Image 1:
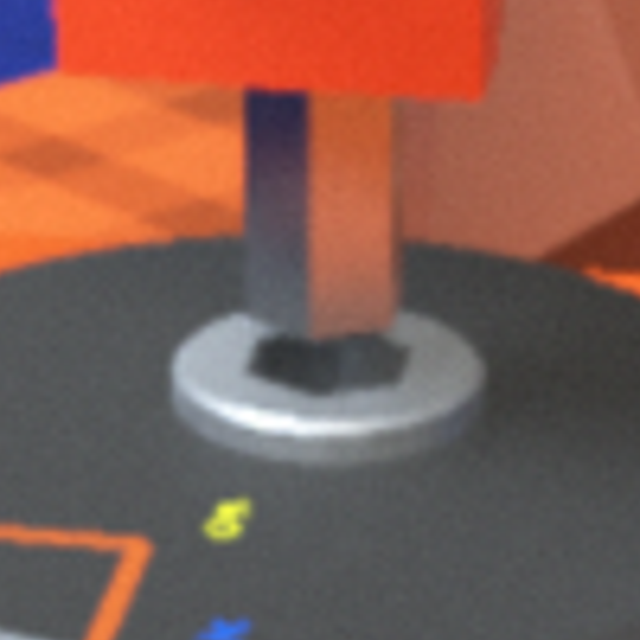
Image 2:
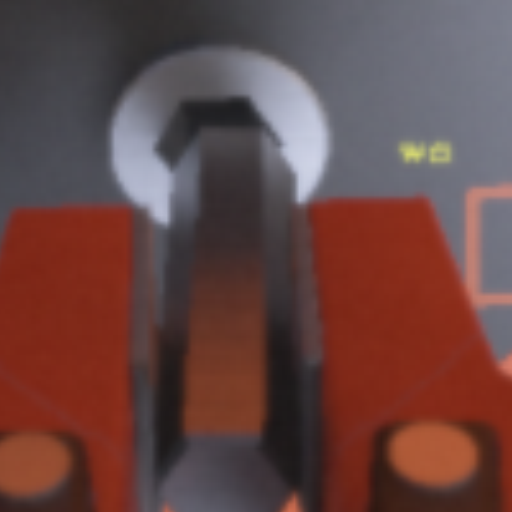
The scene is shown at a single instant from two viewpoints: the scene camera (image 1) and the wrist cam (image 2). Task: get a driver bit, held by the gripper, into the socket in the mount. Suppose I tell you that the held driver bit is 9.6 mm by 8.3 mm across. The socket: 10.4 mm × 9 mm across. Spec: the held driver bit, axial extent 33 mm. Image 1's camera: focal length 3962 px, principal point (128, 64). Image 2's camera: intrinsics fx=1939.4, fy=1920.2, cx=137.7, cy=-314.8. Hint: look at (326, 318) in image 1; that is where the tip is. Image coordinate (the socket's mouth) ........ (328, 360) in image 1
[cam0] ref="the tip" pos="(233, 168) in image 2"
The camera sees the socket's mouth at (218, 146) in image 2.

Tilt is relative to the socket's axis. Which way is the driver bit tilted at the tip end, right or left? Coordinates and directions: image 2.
Right
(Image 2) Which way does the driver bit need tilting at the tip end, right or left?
Left
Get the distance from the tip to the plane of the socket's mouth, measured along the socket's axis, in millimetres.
3.1 mm
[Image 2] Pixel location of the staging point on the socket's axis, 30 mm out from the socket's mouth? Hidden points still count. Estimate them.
(228, 410)
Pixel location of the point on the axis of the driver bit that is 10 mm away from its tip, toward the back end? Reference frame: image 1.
(324, 151)
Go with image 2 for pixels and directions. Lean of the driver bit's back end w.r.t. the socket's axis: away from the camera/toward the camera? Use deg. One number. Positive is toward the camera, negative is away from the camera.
-1
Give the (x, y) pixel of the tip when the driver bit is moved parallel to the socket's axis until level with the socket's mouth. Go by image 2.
(232, 146)
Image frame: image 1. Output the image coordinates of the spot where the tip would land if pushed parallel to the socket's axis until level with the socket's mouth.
(325, 368)
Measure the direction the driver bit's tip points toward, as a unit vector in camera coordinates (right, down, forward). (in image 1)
[0.03, 0.96, 0.29]
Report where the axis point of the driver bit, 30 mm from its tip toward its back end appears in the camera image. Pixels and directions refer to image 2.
(225, 453)
